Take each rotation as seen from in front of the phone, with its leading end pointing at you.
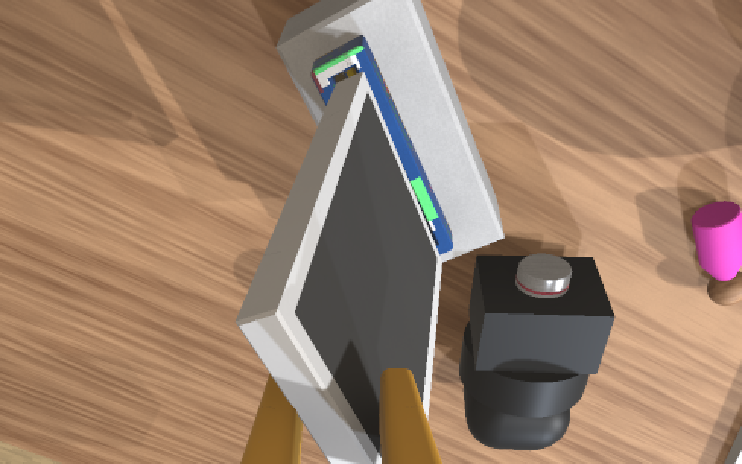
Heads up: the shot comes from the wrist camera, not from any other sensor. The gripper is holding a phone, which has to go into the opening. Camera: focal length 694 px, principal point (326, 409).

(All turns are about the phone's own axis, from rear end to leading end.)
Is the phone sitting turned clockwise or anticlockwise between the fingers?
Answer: clockwise
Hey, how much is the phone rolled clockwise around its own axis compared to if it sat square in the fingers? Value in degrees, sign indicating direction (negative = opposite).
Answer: 25
